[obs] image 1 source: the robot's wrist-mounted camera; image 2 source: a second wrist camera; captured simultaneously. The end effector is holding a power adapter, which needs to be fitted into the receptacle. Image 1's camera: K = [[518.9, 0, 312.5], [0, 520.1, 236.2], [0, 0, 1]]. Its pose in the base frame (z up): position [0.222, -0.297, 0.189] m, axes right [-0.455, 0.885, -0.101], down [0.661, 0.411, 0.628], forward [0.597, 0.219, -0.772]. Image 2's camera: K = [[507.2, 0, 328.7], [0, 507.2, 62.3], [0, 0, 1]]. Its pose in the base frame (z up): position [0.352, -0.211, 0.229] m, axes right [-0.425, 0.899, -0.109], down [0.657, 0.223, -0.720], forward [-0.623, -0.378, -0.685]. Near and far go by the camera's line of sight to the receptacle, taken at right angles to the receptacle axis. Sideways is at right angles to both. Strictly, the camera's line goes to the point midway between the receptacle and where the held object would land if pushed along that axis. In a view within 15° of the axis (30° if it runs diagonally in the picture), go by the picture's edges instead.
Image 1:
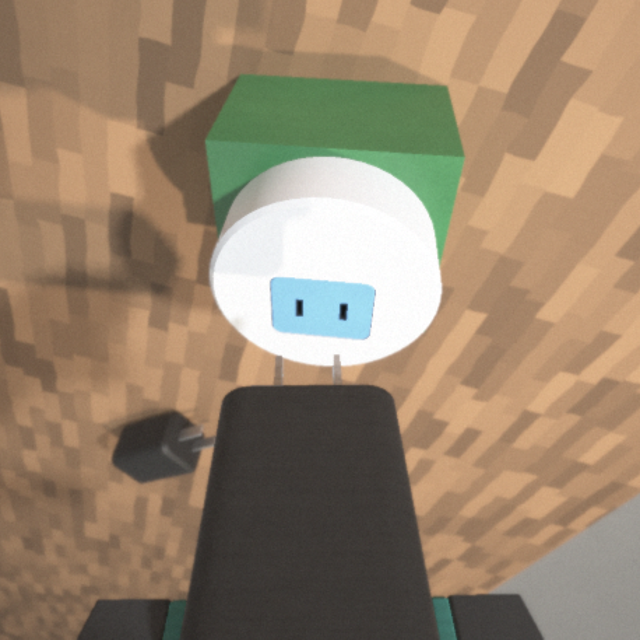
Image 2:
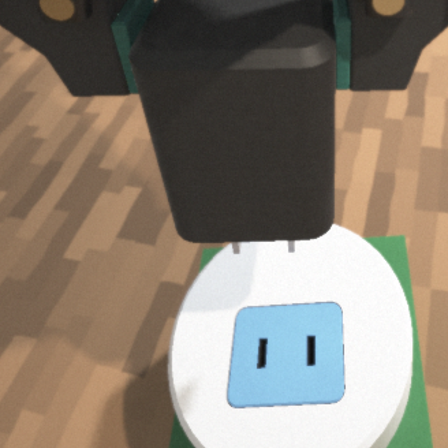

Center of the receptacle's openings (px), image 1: (321, 309)
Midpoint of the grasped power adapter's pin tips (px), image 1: (307, 363)
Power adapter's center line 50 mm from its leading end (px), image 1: (309, 618)
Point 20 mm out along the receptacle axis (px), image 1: (314, 367)
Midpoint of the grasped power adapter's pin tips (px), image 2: (265, 242)
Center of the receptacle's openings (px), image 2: (286, 351)
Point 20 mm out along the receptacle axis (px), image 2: (272, 322)
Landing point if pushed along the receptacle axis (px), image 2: (286, 294)
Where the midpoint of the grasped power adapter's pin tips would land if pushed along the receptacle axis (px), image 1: (320, 272)
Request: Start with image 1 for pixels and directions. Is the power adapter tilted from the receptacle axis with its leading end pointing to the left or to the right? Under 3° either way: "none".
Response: Left
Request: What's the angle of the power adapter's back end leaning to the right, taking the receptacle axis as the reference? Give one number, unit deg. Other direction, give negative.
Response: 6
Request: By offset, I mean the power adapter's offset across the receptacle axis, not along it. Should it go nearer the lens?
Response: No
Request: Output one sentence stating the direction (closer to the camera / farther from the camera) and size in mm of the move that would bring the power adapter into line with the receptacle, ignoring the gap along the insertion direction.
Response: Move it 14.5 mm farther from the camera.
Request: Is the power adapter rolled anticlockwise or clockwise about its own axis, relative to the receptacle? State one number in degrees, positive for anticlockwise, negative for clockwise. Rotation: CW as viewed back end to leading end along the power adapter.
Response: 1
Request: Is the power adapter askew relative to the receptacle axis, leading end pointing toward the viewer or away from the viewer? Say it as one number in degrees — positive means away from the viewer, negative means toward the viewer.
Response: 9
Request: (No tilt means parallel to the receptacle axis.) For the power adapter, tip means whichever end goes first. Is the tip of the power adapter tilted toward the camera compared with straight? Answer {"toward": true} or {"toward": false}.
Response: {"toward": false}
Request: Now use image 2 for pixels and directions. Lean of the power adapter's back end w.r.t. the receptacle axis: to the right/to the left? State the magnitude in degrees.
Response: Right, 10°
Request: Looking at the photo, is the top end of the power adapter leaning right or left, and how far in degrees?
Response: Right, 10°
